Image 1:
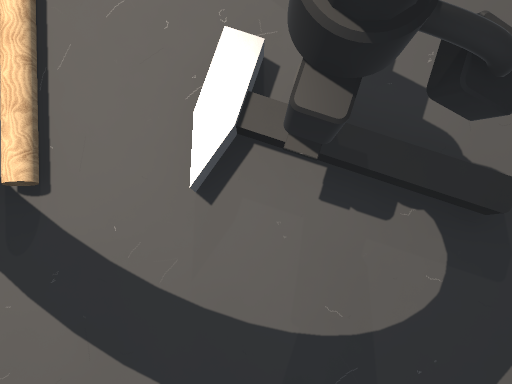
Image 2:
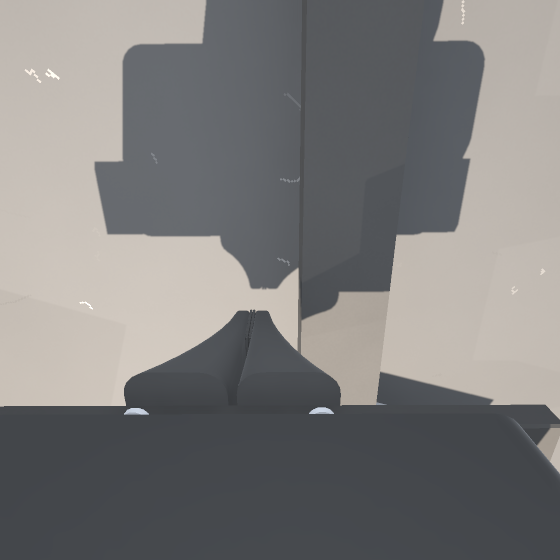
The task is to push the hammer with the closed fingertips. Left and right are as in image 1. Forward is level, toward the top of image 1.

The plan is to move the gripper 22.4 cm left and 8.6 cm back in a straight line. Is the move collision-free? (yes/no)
no
